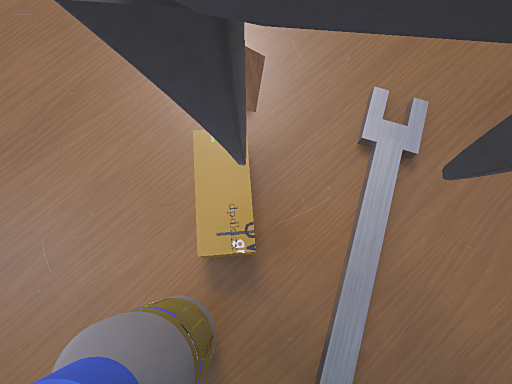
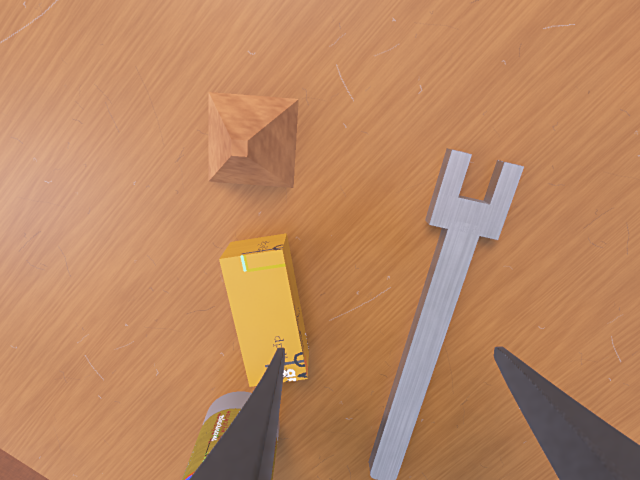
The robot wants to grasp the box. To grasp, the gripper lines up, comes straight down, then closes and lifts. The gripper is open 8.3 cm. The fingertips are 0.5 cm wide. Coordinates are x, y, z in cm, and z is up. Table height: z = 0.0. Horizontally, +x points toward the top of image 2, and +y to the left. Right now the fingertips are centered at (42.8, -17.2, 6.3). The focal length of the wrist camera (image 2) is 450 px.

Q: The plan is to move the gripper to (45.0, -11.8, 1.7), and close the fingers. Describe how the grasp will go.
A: It's held firmly, and lifts cleanly.

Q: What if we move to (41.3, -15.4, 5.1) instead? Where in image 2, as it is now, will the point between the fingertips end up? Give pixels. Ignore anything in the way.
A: (342, 369)
